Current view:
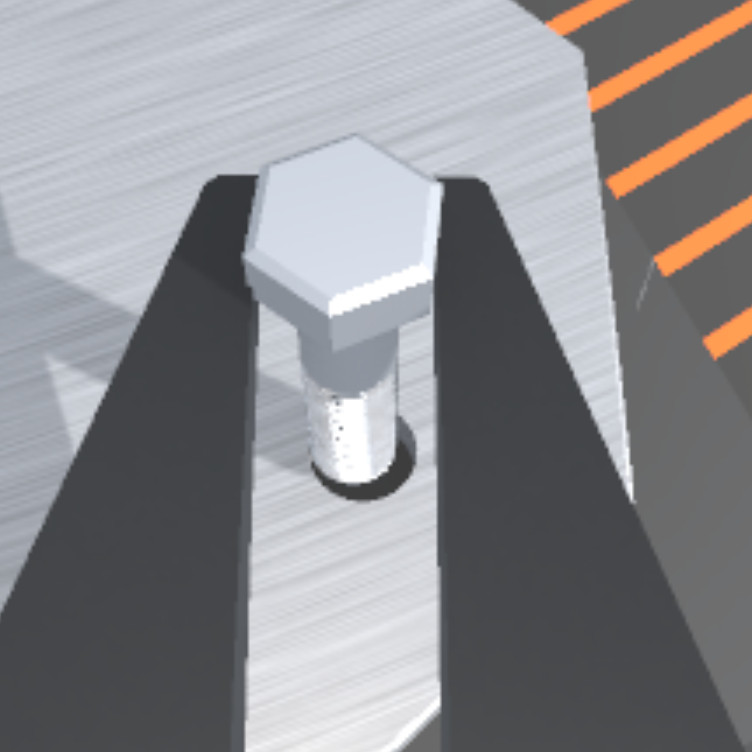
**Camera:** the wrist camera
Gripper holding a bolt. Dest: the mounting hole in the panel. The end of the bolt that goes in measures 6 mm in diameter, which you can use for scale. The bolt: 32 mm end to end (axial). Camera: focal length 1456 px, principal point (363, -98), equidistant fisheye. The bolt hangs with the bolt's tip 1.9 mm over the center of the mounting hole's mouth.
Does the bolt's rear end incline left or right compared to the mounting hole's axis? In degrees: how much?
0°

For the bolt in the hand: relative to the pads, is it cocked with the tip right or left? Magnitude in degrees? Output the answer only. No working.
0°
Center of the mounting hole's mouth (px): (362, 451)
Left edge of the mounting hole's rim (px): (308, 451)
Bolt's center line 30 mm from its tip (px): (344, 231)
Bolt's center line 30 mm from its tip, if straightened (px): (349, 236)
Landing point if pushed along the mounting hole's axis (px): (353, 455)
